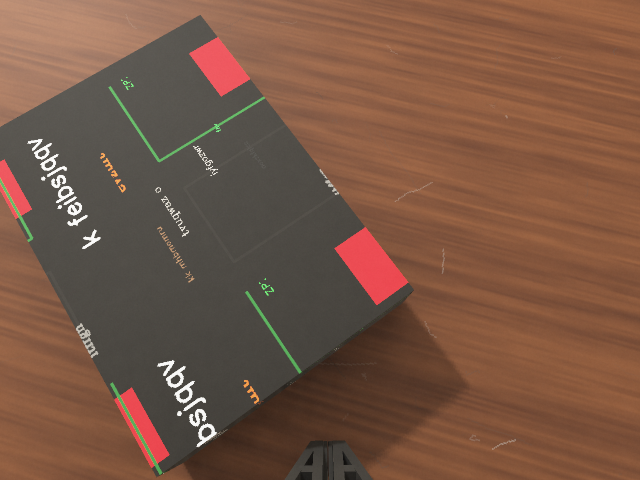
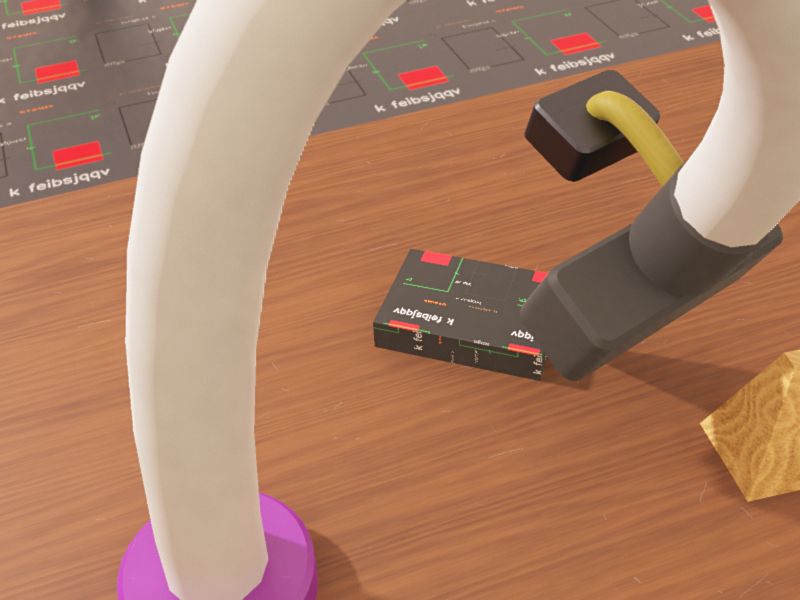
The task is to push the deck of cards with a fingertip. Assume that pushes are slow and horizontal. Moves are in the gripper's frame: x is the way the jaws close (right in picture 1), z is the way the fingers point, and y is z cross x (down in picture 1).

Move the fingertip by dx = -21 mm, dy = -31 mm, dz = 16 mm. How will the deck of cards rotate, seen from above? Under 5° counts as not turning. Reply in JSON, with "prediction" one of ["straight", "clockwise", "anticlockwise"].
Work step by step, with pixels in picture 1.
The push goes from [327, 448] to [247, 309].
In picture 1, it goes mostly up.
The center of mass is at [192, 224]. Projected to the push's height, it's at [197, 231].
The push's line passes through the center of mass.
Pushing up, through the center of mass, slides it with almost no turn.
Answer: {"prediction": "straight"}
